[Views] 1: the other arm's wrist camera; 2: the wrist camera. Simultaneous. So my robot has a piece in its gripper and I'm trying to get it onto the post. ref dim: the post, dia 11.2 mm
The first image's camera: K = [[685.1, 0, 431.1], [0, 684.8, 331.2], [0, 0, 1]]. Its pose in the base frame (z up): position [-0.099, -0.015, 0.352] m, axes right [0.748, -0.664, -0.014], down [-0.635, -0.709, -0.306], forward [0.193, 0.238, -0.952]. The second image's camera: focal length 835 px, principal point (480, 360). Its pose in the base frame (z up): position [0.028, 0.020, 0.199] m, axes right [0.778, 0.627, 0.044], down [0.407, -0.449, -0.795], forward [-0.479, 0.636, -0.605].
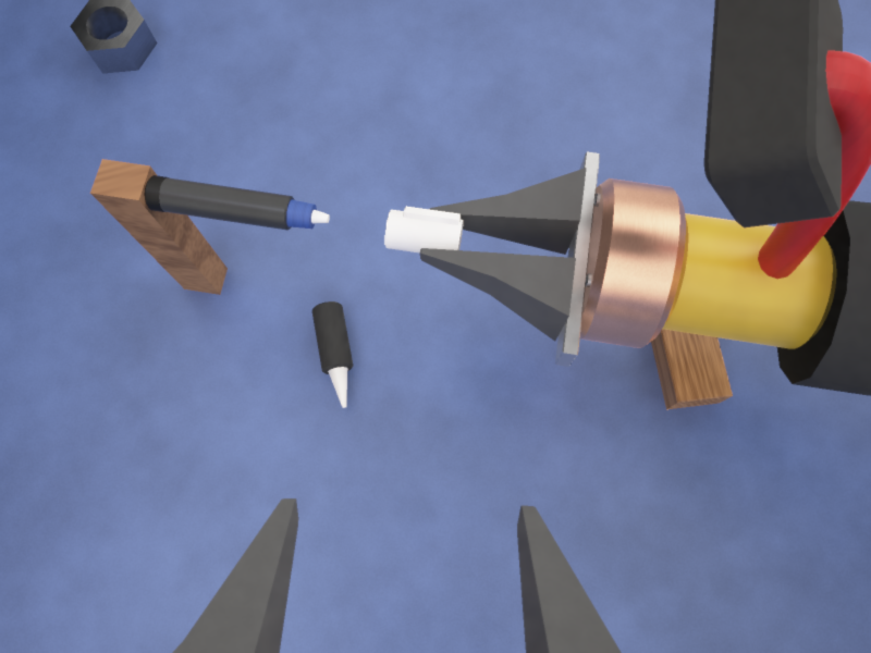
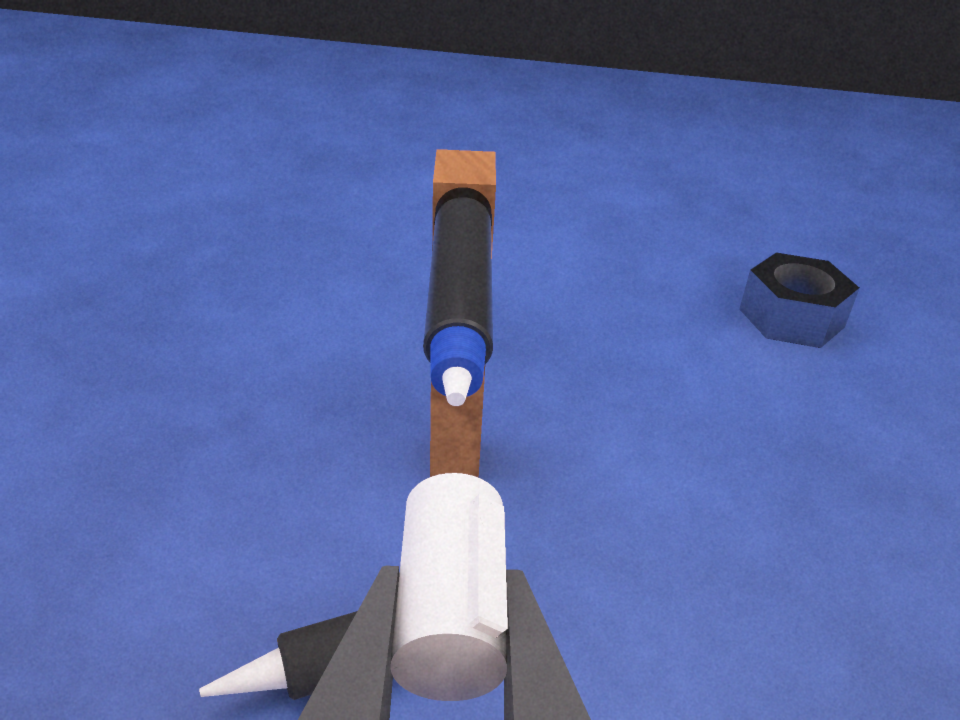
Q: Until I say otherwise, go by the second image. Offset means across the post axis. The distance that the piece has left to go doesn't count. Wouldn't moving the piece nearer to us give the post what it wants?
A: Yes
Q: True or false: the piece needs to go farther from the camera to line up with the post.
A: False
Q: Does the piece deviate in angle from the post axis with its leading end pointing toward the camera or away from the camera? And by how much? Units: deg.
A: 0 deg
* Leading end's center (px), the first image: (388, 228)
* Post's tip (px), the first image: (328, 218)
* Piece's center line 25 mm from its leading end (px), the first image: (448, 237)
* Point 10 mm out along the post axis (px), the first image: (352, 222)
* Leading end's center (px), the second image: (454, 506)
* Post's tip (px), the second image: (456, 399)
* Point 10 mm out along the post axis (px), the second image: (454, 435)
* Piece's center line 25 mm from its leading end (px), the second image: (449, 638)
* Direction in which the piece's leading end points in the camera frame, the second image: [0.00, -0.60, 0.80]
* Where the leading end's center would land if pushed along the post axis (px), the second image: (458, 407)
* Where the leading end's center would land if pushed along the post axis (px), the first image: (329, 220)
